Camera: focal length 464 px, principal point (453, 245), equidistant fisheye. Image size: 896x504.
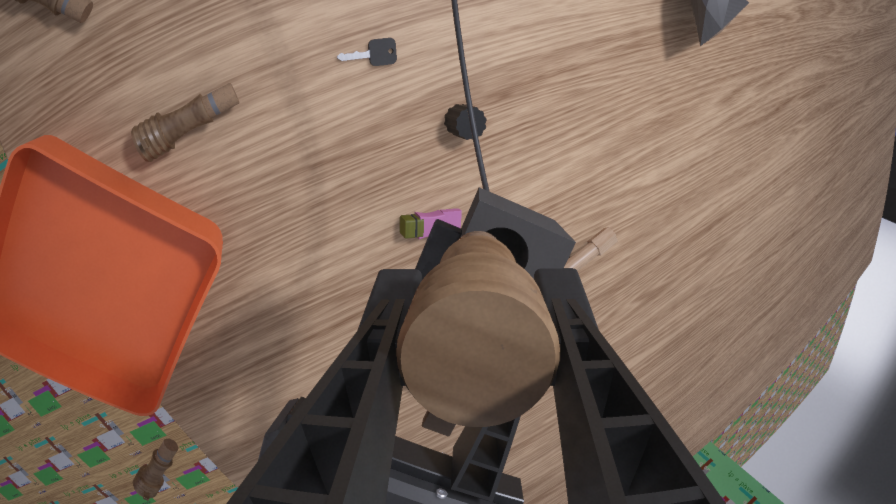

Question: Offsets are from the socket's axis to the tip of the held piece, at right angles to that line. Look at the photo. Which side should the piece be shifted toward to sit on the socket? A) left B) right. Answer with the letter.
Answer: B
